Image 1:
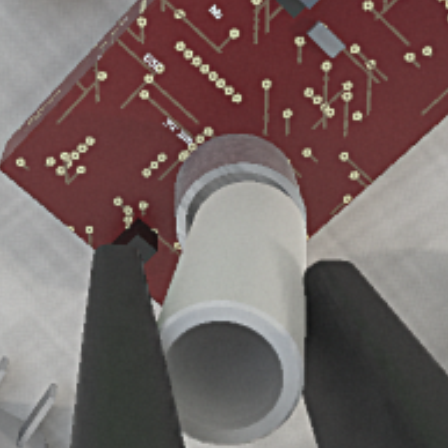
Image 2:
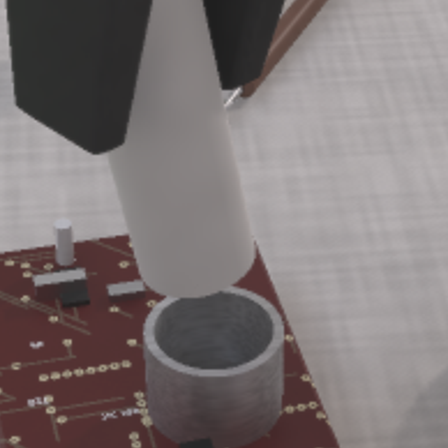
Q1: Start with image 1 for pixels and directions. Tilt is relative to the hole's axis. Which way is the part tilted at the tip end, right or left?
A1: Right
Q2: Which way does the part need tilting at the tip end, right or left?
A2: Left
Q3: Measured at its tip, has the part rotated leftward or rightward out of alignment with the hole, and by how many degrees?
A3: Rightward, 5.7°
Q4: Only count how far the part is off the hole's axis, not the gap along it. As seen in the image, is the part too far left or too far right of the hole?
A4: Too far right
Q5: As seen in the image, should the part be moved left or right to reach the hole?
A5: Left
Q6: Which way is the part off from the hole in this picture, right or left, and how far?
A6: Right, 0.9 mm
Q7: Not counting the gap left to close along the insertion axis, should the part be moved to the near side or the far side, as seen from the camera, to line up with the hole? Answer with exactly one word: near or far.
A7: far
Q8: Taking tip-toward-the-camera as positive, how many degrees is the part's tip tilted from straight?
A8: -8.1 degrees
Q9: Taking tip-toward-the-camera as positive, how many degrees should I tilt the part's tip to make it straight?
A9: 8.1 degrees
